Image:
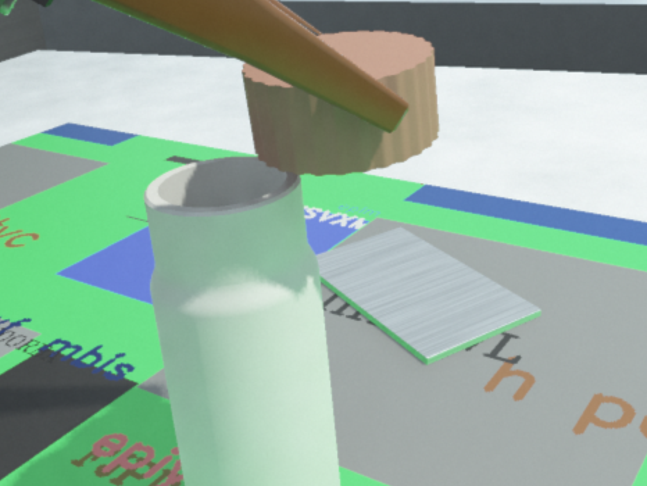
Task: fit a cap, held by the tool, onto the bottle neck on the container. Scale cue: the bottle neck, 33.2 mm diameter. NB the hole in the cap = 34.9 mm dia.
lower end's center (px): x=347, y=137
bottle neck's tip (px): x=222, y=181
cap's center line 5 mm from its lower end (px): x=344, y=116
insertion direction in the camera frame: [0.06, 0.93, 0.35]
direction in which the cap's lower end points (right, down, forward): [0.09, 0.91, 0.39]
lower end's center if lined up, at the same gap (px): x=219, y=157
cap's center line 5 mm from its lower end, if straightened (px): x=345, y=115
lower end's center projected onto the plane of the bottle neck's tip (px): x=349, y=161

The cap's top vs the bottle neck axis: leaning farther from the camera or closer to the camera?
closer

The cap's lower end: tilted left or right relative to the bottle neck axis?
right

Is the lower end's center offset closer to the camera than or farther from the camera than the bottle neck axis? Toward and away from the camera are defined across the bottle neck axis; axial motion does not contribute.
farther

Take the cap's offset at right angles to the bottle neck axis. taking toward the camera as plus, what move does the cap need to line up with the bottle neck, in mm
+4.1 mm
